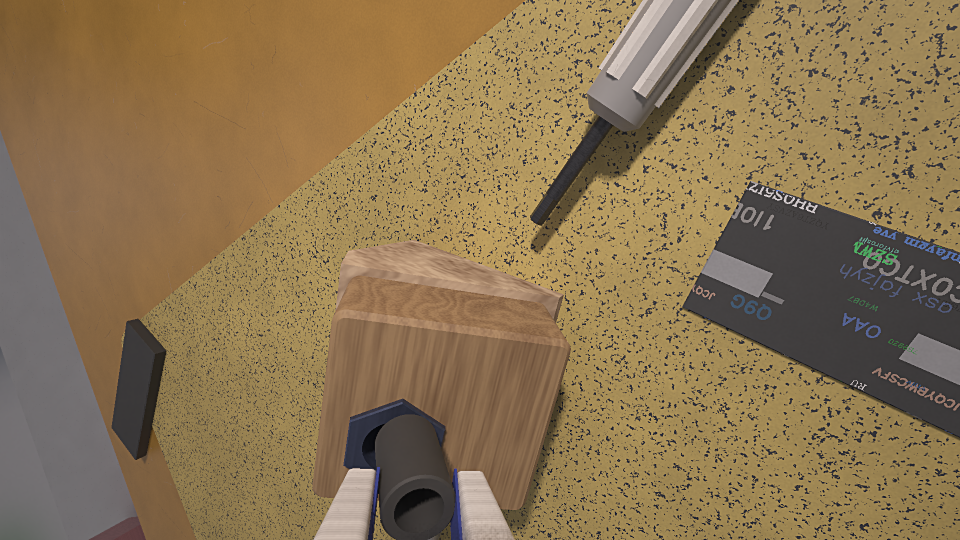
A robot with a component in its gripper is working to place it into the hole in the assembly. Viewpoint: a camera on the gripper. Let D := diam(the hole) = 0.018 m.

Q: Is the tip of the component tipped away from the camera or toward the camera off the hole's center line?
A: Away

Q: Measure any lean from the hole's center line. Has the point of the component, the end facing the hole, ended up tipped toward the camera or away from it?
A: Away from it

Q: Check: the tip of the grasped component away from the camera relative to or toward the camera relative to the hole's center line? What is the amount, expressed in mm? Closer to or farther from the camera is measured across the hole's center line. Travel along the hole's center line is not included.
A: Toward, 5.2 mm

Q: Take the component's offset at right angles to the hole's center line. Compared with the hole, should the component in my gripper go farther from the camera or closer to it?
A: It should go farther from the camera.
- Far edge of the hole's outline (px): [392, 474]
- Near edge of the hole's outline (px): [396, 422]
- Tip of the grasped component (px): [406, 442]

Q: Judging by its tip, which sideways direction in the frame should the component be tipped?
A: Right

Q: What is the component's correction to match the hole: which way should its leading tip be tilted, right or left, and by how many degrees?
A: Right, 8 degrees
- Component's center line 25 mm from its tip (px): [418, 505]
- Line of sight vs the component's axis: 33 degrees
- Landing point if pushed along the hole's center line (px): [406, 433]
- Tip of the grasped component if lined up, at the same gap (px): [393, 457]
